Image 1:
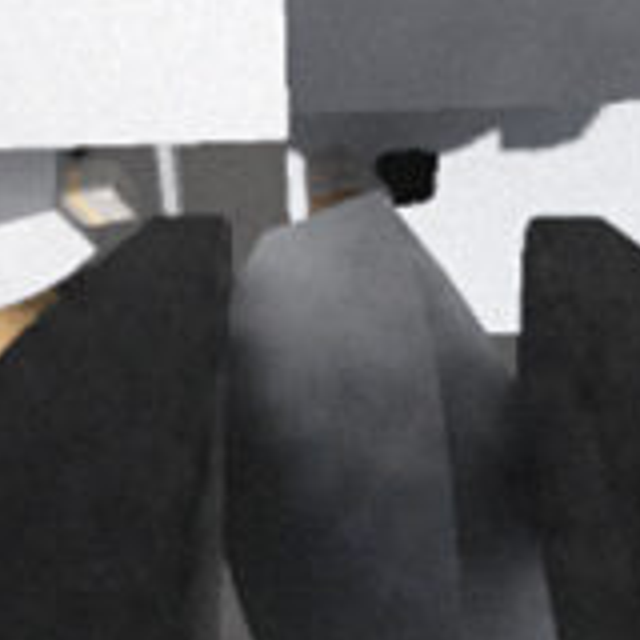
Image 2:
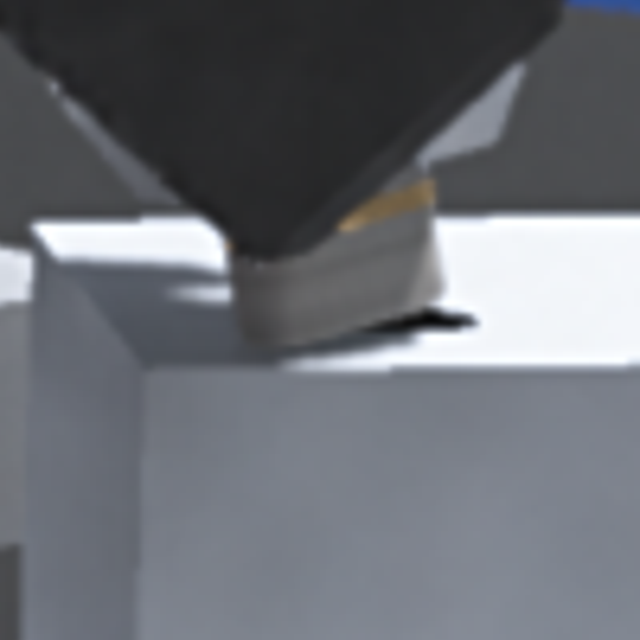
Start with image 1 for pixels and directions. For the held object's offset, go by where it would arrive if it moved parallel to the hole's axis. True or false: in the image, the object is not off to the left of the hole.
False
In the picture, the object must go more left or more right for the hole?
More right
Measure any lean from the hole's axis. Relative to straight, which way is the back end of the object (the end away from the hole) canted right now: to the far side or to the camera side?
Camera side
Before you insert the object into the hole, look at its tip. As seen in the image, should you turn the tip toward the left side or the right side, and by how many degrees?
The right side, 5 degrees
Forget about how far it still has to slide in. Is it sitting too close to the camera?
Yes
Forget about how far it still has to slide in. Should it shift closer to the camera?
No
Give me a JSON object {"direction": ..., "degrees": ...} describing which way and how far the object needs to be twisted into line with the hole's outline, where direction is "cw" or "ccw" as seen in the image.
{"direction": "cw", "degrees": 25}
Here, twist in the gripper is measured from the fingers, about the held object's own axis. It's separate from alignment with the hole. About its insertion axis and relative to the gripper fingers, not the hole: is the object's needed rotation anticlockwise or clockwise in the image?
clockwise
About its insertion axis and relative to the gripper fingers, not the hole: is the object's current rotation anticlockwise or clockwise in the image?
anticlockwise
